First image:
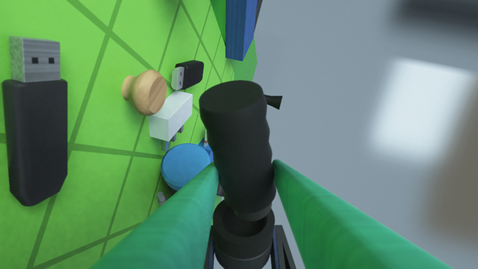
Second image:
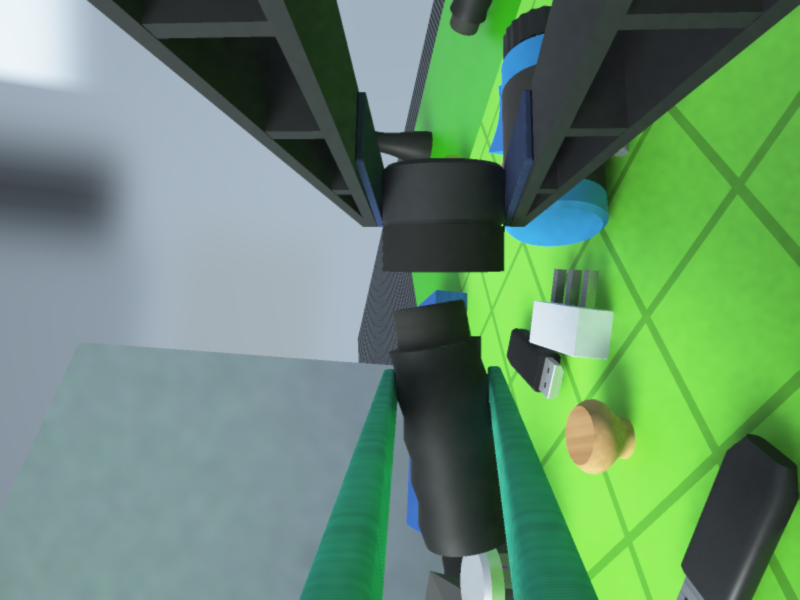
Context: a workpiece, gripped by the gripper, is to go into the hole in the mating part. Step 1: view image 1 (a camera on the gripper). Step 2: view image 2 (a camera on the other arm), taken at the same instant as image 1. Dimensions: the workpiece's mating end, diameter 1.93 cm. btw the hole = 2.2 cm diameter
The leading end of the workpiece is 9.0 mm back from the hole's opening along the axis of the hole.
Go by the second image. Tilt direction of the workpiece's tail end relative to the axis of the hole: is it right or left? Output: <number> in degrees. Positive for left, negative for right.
-10

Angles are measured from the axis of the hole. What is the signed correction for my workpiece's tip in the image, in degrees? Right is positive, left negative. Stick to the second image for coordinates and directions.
10°

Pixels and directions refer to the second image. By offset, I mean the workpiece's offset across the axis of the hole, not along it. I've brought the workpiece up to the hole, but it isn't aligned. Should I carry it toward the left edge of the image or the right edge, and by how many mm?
The right edge, 4.0 mm

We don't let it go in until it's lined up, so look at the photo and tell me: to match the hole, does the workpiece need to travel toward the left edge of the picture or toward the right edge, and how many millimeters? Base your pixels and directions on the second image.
Toward the right edge, 4.0 mm

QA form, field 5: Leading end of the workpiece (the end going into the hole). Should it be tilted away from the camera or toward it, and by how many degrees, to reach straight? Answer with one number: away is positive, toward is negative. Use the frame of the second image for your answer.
-4°

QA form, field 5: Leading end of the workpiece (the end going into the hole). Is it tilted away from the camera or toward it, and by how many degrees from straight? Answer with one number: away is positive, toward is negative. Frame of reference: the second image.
4°

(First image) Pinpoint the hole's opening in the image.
(243, 216)

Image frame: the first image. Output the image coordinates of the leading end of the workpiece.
(252, 205)

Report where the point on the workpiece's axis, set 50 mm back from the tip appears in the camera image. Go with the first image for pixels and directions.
(235, 121)

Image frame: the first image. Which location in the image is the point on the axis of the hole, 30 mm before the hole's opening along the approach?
(245, 172)

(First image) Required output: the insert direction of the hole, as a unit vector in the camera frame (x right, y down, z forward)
[-0.02, 0.84, 0.54]

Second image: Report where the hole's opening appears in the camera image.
(443, 270)

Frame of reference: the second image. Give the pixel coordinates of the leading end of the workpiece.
(427, 305)

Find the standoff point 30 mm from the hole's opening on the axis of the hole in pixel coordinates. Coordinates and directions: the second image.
(442, 384)

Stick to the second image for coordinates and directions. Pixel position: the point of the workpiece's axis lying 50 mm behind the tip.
(460, 493)

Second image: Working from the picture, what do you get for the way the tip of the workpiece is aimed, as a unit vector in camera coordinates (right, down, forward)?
[-0.17, -0.98, 0.01]

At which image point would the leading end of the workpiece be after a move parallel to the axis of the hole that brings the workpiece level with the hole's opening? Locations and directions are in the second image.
(428, 270)

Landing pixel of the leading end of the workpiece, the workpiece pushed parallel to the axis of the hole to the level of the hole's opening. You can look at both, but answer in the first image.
(251, 217)

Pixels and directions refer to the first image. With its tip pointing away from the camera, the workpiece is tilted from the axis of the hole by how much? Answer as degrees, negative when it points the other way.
+5

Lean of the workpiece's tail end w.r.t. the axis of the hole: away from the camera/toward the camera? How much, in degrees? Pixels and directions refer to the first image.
Toward, 5 degrees
